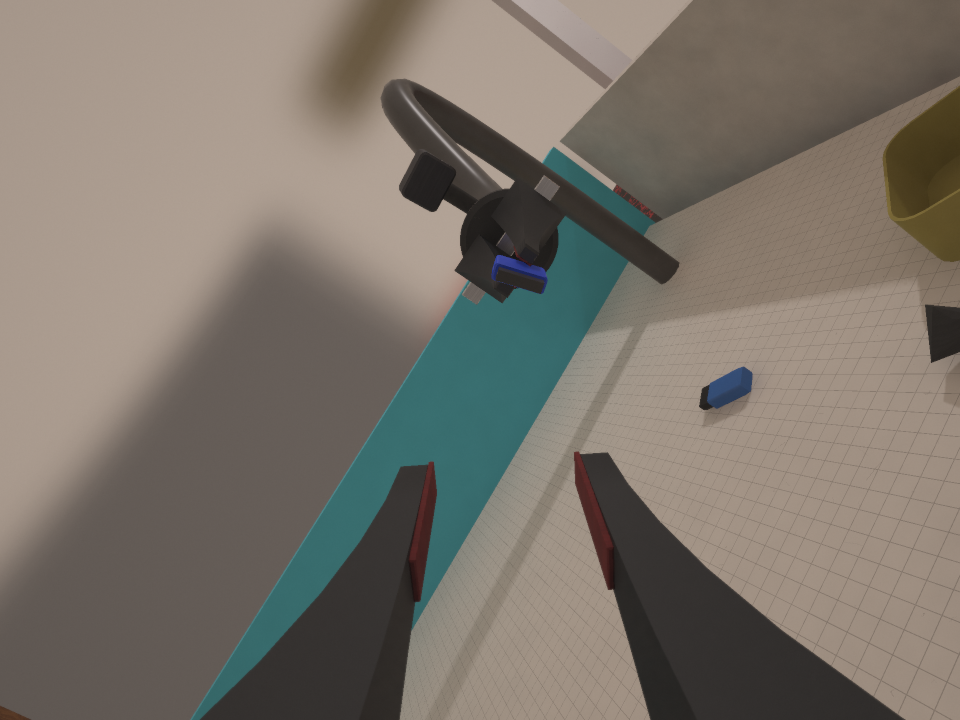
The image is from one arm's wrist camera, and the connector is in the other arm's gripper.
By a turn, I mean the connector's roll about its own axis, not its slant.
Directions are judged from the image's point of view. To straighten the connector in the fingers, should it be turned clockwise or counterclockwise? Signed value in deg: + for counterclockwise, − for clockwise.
-18
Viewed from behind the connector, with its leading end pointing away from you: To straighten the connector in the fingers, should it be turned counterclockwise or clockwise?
counterclockwise
